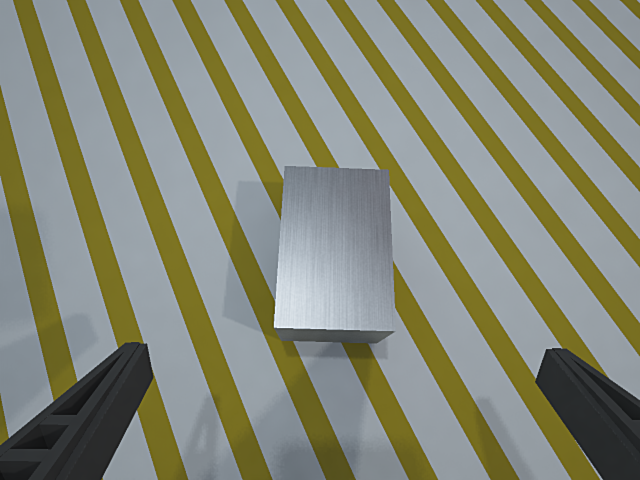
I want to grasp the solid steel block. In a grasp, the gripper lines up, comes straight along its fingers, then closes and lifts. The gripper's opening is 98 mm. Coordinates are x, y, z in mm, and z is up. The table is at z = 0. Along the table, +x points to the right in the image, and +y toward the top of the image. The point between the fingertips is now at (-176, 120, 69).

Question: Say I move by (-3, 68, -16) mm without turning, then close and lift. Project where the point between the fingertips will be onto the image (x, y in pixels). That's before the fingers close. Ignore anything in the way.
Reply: (330, 164)

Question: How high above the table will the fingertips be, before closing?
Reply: 53 mm

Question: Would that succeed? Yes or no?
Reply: No

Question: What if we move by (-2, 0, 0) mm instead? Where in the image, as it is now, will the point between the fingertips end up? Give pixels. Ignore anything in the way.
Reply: (337, 362)

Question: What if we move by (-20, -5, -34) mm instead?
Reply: (277, 384)

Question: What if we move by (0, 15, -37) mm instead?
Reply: (336, 324)
